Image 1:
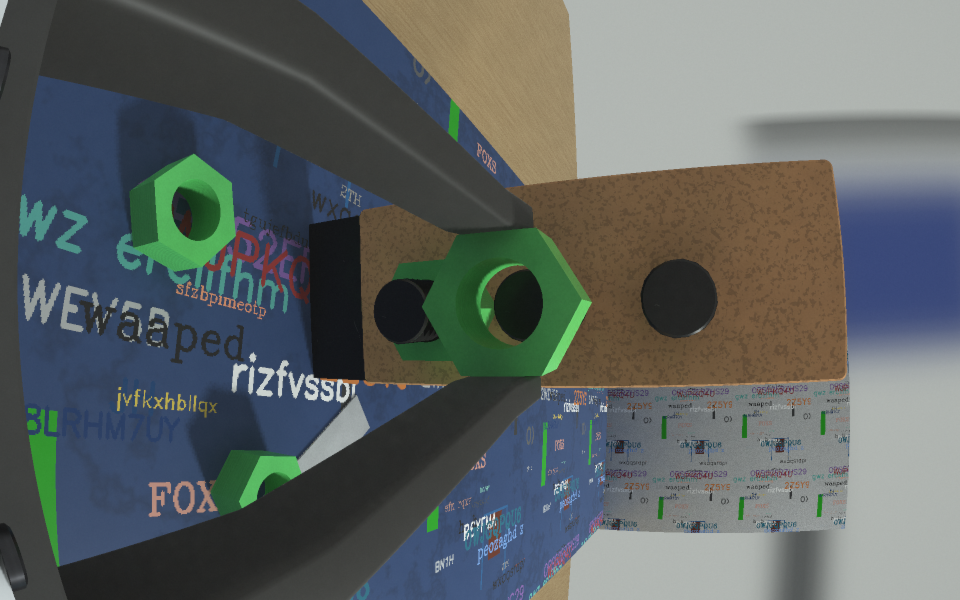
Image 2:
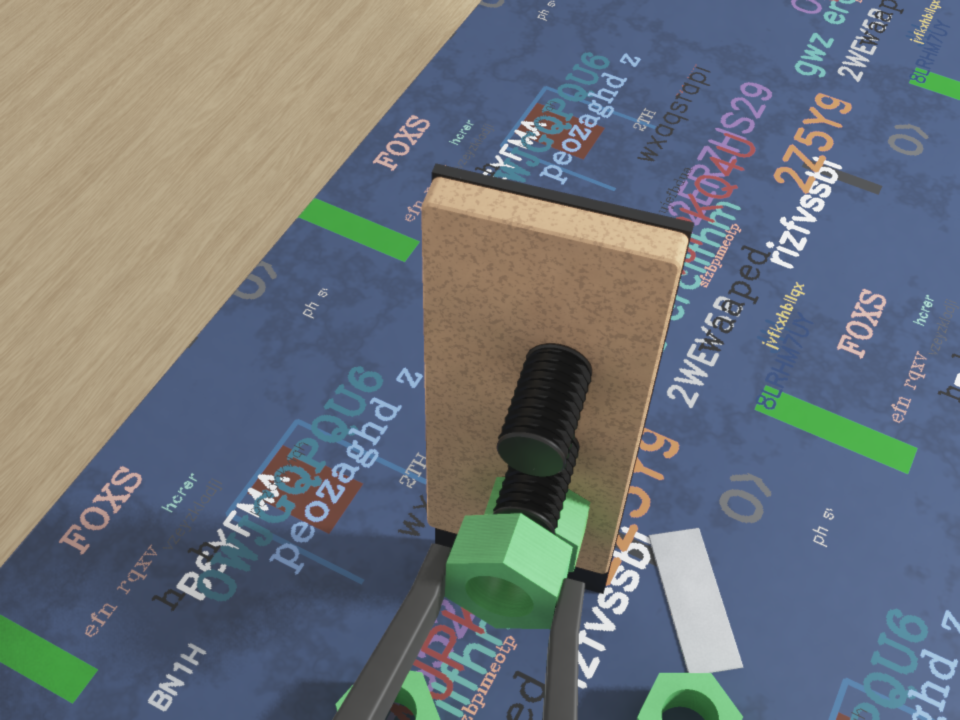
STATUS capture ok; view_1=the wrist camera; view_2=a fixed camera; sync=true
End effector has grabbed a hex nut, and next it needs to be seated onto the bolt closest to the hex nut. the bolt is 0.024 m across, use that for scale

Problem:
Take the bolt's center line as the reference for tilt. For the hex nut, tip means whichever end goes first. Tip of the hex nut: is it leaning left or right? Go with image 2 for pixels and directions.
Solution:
Right.

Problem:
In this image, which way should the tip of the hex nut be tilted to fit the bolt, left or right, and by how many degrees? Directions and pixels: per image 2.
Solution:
Left, 2 degrees

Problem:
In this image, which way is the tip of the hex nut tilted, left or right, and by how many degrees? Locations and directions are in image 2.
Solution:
Right, 2 degrees

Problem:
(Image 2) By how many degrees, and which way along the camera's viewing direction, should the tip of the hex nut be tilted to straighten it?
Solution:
4° toward the camera

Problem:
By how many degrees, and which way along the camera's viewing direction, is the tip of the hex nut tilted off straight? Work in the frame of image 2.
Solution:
4° away from the camera
